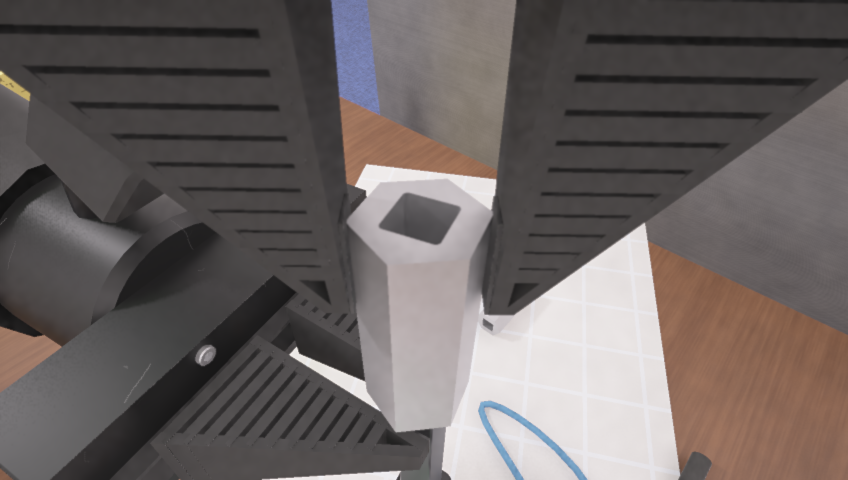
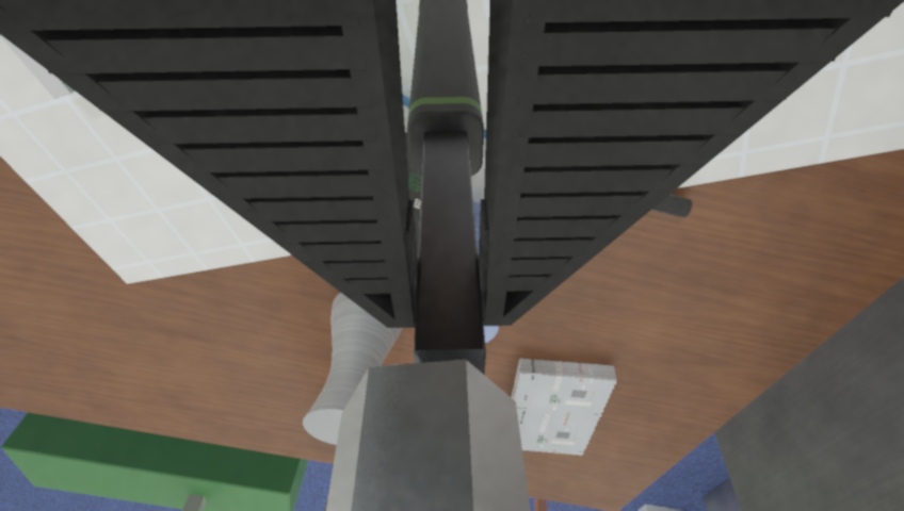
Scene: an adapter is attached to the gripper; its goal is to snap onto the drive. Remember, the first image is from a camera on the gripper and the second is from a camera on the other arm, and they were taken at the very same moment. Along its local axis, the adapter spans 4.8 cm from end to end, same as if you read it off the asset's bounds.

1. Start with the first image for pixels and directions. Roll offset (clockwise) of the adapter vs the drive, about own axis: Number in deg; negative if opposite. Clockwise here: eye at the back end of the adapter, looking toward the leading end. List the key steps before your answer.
Across its leading end, its midline runs from (378, 371) to (460, 403)
Matched to the drive, that would run from (380, 368) to (458, 407)
So it's rolled about 5° counterclockwise
Answer: -5
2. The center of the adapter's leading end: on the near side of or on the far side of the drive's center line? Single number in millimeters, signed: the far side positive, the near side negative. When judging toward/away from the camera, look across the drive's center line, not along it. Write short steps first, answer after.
The first image: leading end at (418, 387), drive at (424, 386)
The second image: leading end at (428, 405), drive at (450, 377)
Let g be the gap along the axis, d the offset away from the first image's camera, and s the offset to the right in the first image
s ≈ -1.3 mm
In the first image it looks -0.1 mm out along the axis: 0.51 g + 0.86 d + 0.01 s = -0.1
In the second image it looks 3.5 mm out along the axis: 0.83 g - 0.25 d + 0.49 s = 3.5
Solving: g = 4.2 mm, d = -2.6 mm
Answer: -2.6
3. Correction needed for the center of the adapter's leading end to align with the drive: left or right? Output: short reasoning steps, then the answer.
Leading end at (418, 387), drive at (424, 386)
Gap along the axis ≈ 4.1 mm
Pushed straight on, it lands at (418, 396)
Its miss has a component of 5.8 px left
Scale that way ≈ 4.41 px/mm
Offset = 5.8 / 4.41 = 1.3 mm
Answer: Right
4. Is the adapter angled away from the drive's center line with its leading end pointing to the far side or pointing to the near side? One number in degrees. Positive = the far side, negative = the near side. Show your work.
If it were straight, the adapter would be seen about 31° from end-on
It's seen about 31° from end-on
Its back end leans 31 - 31 = 0°
Answer: 0
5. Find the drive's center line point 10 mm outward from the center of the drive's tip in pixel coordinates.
(424, 361)
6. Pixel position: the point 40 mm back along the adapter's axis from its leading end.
(420, 254)
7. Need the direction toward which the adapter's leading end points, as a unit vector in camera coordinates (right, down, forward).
[-0.02, 0.75, 0.66]
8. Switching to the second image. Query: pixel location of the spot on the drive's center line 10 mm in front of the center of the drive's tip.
(451, 449)
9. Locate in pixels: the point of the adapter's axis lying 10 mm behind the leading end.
(426, 485)
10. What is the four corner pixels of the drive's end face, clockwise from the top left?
(419, 360), (480, 359), (478, 393), (422, 394)
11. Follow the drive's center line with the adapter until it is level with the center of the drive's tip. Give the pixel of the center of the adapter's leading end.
(428, 378)
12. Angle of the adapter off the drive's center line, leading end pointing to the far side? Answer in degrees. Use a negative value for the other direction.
0
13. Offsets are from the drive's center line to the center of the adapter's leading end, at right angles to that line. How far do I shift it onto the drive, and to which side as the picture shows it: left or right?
2.9 mm to the right
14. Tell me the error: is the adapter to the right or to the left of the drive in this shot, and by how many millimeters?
To the left, 2.9 millimeters
